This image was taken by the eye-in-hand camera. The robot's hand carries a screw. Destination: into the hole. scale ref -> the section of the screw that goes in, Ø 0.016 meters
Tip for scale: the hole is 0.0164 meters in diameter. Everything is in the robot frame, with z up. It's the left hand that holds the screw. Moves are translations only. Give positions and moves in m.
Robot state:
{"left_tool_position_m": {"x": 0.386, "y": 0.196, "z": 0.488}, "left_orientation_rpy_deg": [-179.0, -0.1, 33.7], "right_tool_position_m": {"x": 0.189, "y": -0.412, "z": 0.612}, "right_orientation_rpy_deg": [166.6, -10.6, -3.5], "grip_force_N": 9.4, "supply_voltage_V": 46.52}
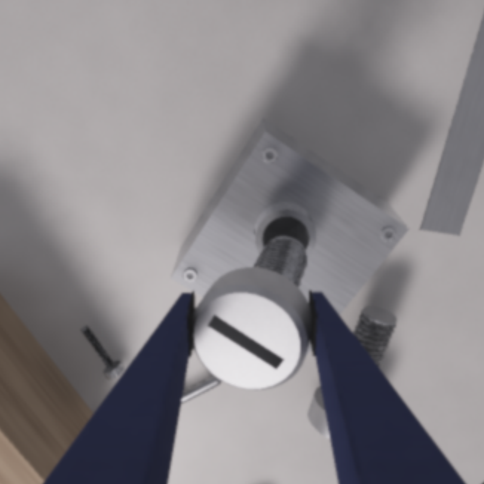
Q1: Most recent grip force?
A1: 9.4 N
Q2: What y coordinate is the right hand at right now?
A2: -0.412
